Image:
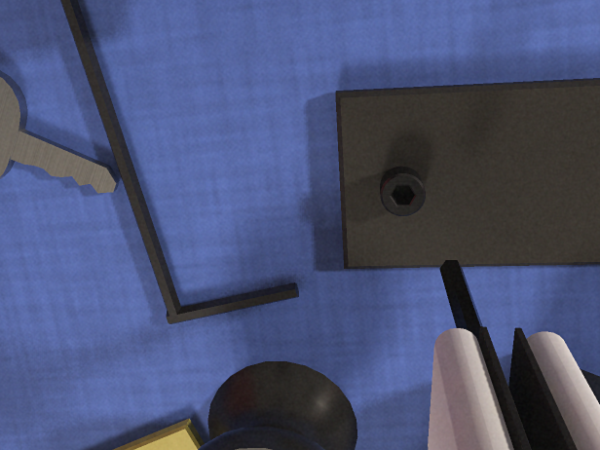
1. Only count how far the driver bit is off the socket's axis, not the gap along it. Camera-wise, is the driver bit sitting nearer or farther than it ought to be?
farther
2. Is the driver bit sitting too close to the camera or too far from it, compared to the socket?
Too far
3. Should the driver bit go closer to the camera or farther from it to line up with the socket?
Closer
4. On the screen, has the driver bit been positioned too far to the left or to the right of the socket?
It has been positioned too far to the right.
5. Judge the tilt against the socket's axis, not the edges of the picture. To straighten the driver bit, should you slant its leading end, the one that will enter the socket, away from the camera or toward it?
away
